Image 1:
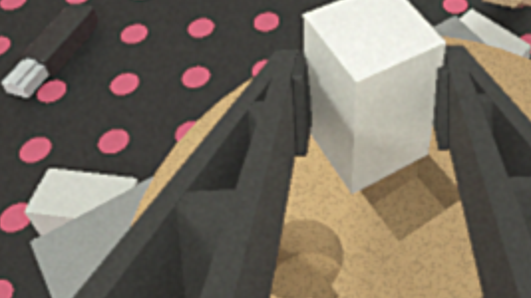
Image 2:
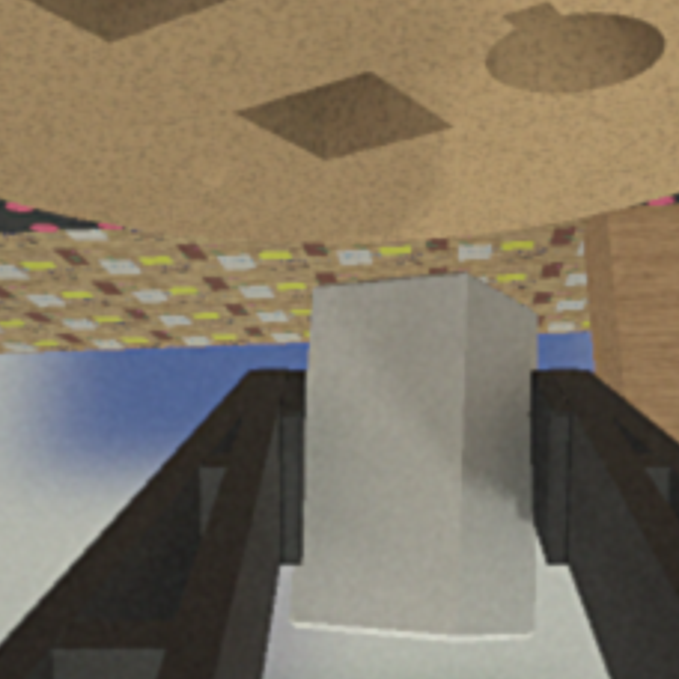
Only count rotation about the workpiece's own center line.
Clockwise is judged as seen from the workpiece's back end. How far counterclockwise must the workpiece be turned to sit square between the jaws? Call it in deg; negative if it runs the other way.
-31
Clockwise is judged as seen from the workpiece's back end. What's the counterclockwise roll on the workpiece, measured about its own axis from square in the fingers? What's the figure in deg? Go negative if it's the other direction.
31
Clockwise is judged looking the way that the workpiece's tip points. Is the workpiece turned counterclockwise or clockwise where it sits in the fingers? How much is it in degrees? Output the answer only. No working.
Counterclockwise, 31°
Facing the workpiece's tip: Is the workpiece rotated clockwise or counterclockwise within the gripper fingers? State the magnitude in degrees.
Clockwise, 31°
